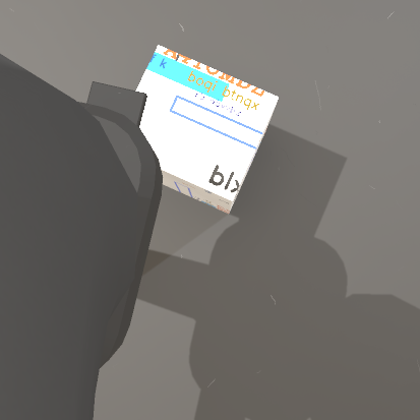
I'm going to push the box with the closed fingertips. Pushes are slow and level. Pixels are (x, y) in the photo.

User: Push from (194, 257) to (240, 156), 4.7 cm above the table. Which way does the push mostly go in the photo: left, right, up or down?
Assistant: up

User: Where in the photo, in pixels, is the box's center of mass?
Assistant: (197, 137)

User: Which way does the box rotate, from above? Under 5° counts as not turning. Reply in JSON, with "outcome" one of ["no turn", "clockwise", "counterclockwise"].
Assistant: {"outcome": "counterclockwise"}
